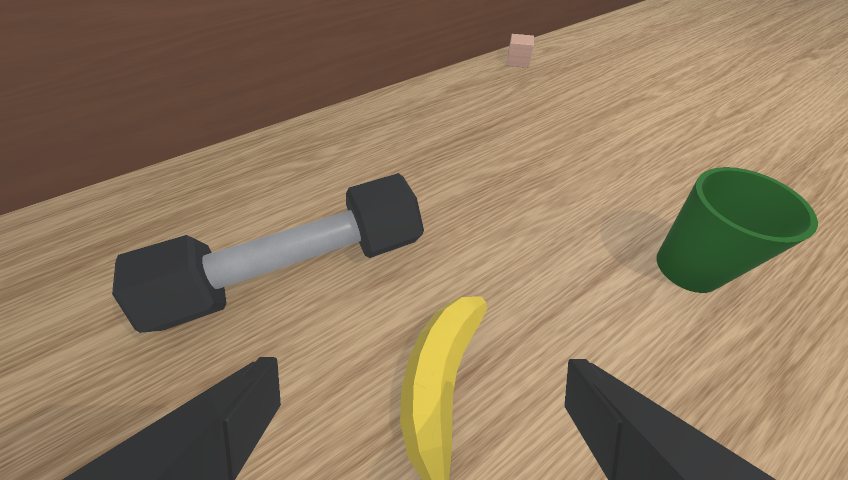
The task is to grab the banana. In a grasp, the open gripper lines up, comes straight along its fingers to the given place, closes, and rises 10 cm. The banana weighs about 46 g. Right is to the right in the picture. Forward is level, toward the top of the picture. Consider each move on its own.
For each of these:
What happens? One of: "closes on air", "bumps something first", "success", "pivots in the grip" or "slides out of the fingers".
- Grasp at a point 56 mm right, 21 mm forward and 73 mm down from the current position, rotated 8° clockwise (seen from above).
bumps something first
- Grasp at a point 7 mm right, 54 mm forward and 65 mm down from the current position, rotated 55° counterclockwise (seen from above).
slides out of the fingers
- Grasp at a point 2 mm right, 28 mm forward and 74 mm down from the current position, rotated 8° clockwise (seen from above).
success
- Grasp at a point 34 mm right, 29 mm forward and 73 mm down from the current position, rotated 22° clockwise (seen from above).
success
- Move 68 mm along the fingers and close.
closes on air
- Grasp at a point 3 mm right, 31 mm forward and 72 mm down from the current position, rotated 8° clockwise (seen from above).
success
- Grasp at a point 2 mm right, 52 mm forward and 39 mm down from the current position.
closes on air
